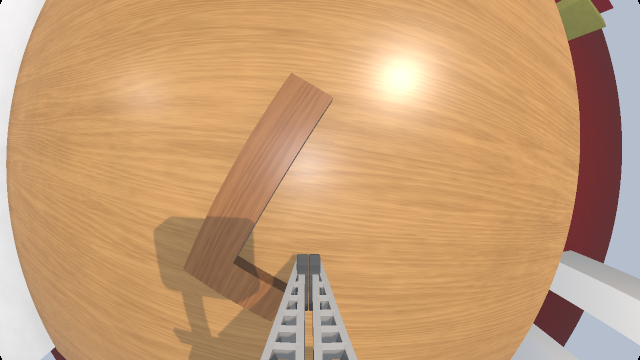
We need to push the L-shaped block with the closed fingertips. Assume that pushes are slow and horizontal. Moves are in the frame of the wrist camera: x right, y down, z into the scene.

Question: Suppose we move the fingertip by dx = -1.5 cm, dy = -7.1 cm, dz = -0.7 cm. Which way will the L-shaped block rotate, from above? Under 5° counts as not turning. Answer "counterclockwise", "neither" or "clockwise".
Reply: counterclockwise

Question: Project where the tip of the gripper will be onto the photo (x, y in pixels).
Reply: (278, 124)

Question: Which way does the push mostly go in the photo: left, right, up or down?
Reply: up

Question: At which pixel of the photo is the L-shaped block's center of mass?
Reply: (248, 216)

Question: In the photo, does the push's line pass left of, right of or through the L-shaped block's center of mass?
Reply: Right of it

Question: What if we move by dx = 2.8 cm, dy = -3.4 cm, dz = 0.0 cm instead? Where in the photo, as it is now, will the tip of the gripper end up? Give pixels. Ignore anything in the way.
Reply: (361, 198)

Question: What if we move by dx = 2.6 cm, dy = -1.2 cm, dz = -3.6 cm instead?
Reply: (369, 261)

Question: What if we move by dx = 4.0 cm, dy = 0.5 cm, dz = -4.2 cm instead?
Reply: (405, 302)
